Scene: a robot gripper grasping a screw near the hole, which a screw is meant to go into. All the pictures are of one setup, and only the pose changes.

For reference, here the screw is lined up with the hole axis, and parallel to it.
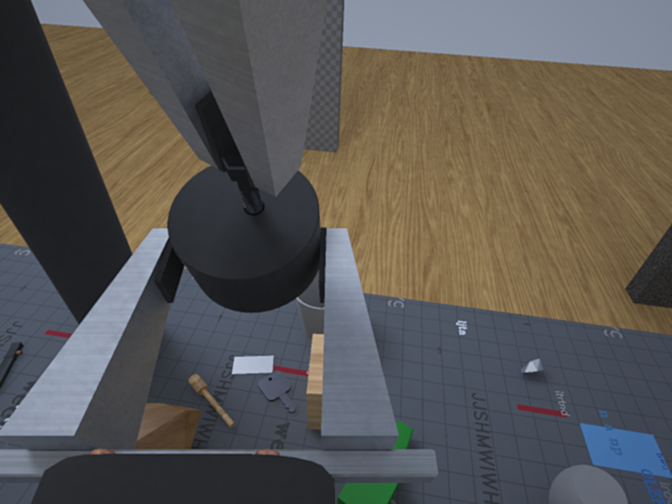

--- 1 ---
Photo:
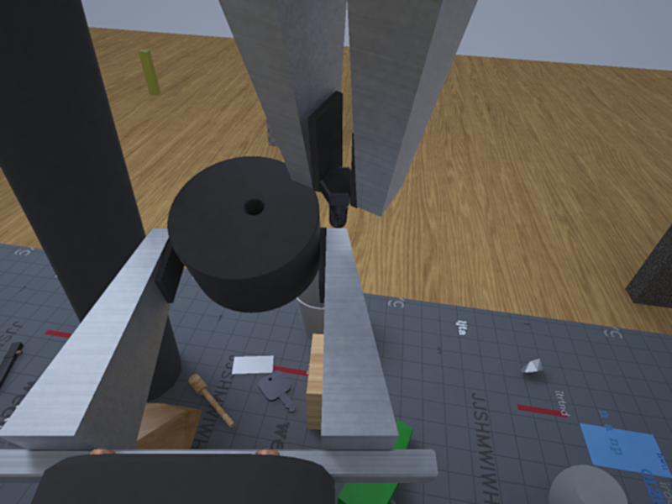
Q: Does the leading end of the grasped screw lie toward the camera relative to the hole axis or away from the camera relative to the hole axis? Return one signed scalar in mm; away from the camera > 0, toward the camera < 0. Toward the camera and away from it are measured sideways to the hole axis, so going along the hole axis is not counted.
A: -12.1
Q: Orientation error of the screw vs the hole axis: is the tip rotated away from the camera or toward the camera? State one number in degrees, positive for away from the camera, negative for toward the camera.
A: 8
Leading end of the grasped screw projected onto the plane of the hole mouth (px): [337, 224]
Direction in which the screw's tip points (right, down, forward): [-0.01, 0.38, 0.93]
